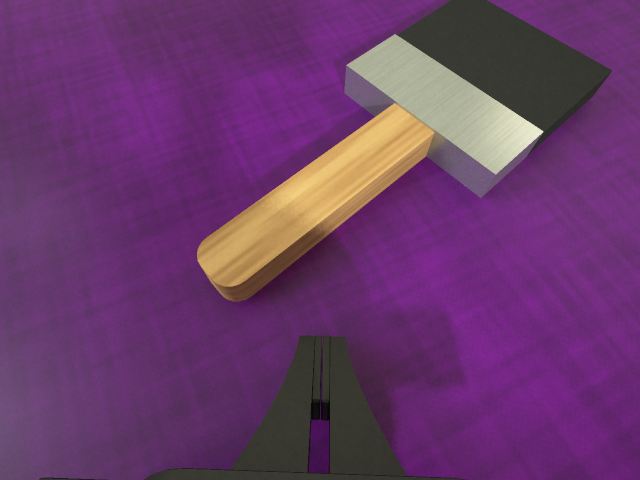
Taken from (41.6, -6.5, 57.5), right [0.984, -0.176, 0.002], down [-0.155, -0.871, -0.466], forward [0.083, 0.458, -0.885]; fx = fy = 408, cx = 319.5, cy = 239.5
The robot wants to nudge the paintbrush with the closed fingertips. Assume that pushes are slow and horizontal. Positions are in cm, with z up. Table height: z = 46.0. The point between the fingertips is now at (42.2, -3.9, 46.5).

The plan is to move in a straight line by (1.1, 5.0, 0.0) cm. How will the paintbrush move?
It slides, and turns clockwise by about 10° (seen from above).
